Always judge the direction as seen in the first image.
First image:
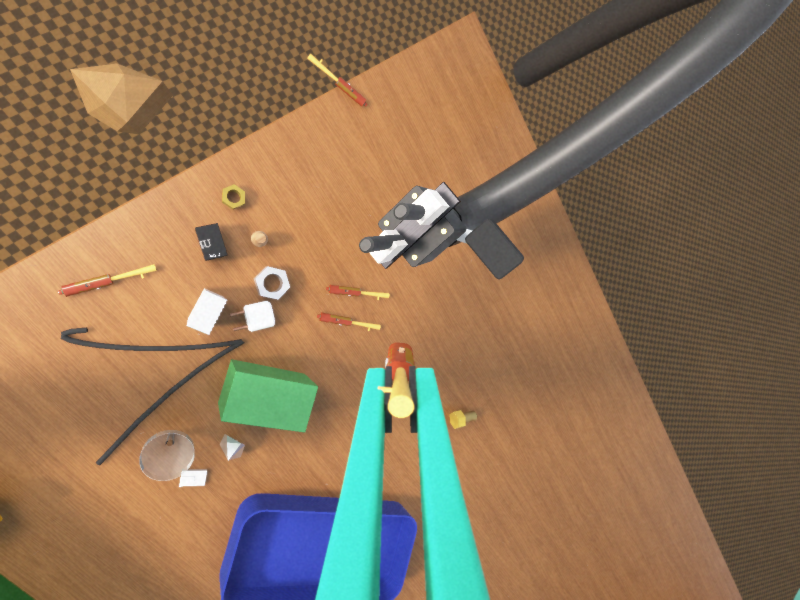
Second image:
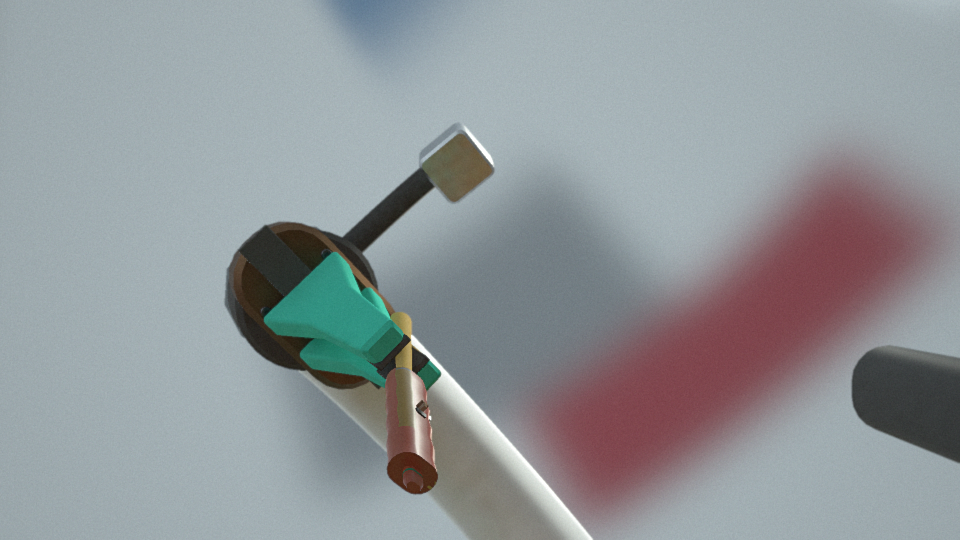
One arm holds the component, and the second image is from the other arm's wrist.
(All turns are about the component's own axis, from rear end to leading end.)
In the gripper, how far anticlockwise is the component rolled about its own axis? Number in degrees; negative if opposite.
-6.0
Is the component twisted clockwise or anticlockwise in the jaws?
clockwise
